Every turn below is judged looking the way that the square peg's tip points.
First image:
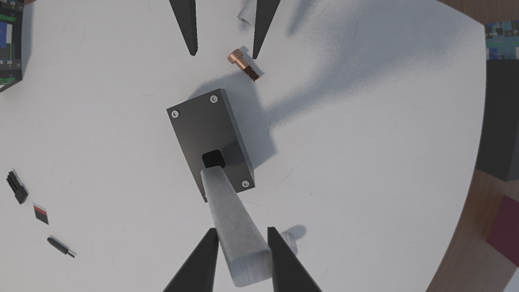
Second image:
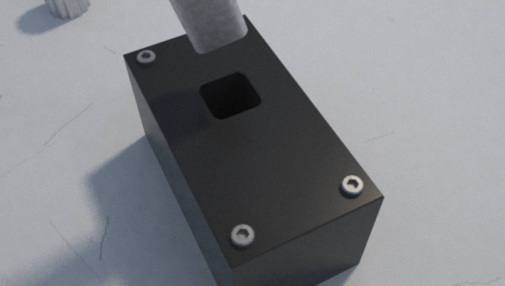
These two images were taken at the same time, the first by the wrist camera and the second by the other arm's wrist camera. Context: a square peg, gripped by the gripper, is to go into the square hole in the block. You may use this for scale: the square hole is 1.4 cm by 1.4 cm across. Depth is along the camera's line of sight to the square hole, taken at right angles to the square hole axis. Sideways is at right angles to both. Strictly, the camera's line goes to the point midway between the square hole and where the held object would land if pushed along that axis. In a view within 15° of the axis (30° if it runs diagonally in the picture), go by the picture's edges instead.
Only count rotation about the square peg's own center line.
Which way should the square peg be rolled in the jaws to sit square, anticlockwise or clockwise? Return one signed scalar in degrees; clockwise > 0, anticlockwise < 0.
+7

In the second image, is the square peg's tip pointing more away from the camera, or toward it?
away
